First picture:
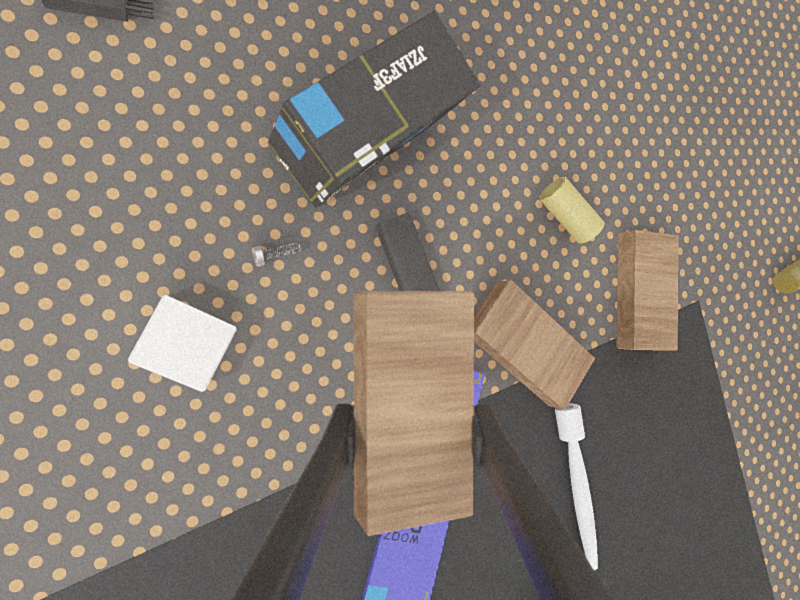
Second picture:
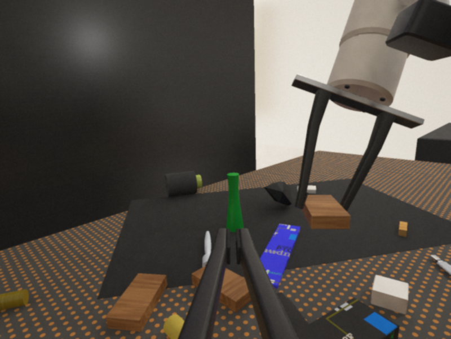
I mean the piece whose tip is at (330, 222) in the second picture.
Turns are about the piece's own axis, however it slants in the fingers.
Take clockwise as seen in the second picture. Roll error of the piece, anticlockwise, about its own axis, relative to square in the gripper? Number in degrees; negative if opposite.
21.5
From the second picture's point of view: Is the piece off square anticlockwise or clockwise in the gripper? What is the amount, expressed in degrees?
21.5 degrees anticlockwise
